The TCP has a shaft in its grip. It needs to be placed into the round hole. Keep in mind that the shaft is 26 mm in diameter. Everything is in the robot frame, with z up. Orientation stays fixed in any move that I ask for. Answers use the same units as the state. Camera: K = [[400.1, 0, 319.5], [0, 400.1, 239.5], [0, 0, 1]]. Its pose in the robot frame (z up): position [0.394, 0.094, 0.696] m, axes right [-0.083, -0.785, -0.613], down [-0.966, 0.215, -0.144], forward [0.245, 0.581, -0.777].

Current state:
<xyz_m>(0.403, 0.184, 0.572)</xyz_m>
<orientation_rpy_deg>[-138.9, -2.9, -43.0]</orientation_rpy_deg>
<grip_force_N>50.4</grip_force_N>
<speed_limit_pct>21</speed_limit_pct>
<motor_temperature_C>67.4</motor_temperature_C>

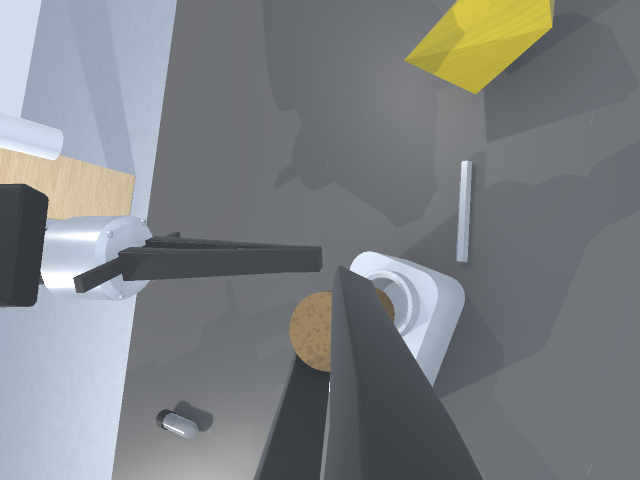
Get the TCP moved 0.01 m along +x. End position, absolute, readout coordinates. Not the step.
(0.413, 0.184, 0.572)
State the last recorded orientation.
[-138.9, -2.9, -43.0]
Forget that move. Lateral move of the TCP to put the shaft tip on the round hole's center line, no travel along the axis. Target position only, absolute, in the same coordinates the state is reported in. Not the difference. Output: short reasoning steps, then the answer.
Now at (0.403, 0.184, 0.572)
Move by (0.004, -0.001, 0.000)
x: 0.403 + 0.004 = 0.407
y: 0.184 - 0.001 = 0.183
z: 0.572 + 0.000 = 0.572
Answer: (0.407, 0.183, 0.572)
